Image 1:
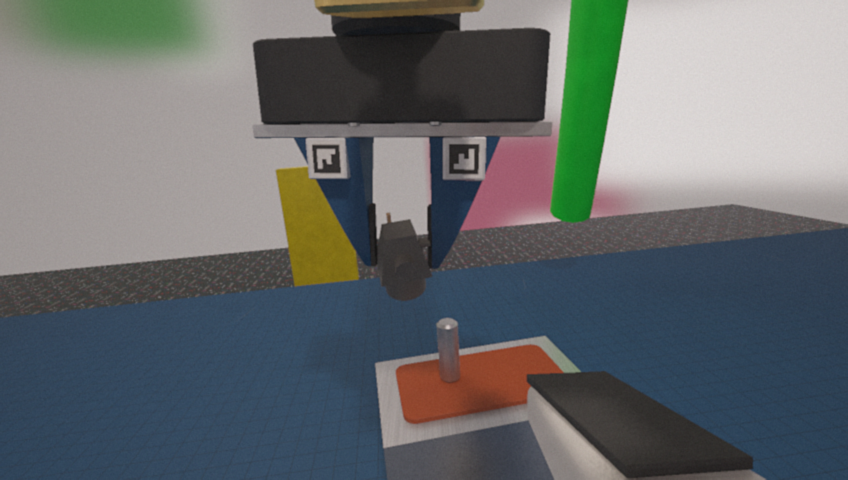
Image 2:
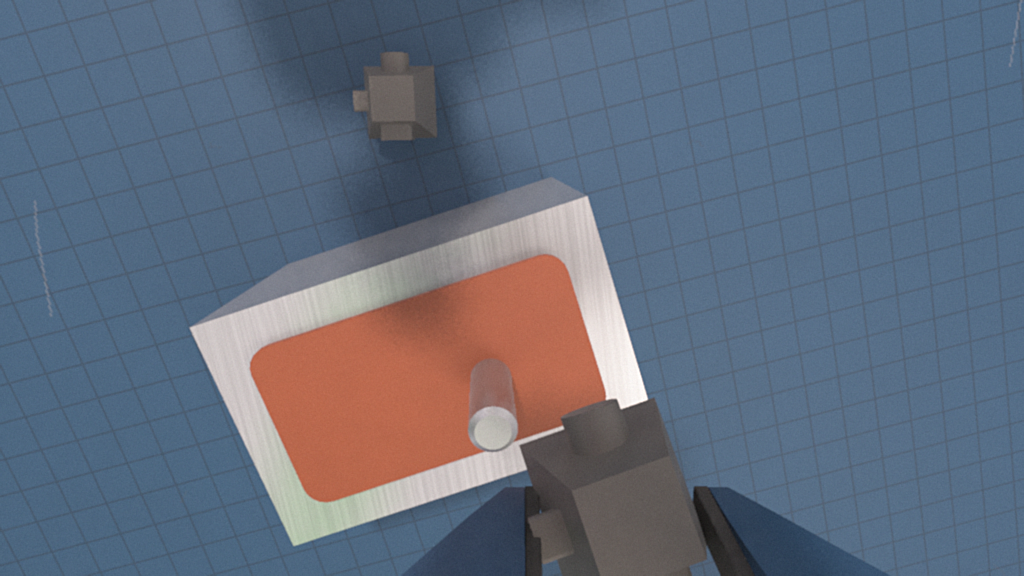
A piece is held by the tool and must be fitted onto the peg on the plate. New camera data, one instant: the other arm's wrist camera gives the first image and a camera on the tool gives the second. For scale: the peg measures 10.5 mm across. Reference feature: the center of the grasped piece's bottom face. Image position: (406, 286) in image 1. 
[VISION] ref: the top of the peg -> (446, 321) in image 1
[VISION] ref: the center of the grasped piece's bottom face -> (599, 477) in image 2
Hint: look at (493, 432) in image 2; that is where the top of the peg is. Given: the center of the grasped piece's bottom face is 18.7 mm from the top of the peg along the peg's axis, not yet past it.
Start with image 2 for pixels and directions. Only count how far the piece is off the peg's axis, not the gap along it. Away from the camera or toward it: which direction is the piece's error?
Away from the camera.
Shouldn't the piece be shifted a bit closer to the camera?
Yes
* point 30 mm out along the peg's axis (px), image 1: (443, 264)
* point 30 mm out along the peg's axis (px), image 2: (496, 517)
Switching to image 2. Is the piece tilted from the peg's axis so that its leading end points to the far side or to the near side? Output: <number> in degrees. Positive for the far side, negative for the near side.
21
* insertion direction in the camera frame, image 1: [0.07, 0.97, 0.25]
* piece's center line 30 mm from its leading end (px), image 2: (632, 516)
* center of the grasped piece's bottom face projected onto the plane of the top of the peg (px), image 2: (583, 430)
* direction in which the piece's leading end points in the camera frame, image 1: [0.08, 0.81, 0.58]
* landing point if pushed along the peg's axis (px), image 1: (409, 321)
